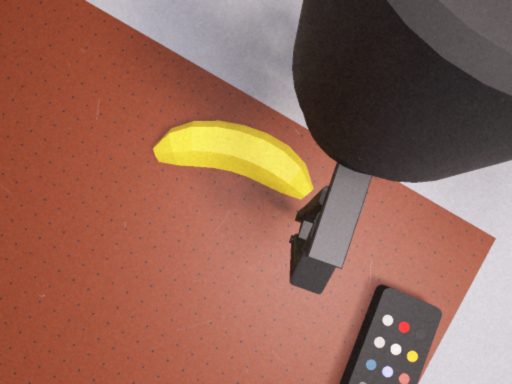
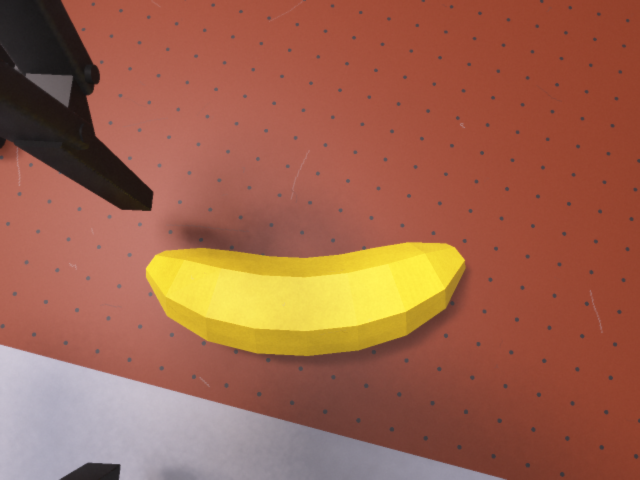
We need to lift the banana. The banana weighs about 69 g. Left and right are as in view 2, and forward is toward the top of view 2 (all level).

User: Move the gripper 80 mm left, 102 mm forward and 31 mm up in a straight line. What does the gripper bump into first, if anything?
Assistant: Nothing
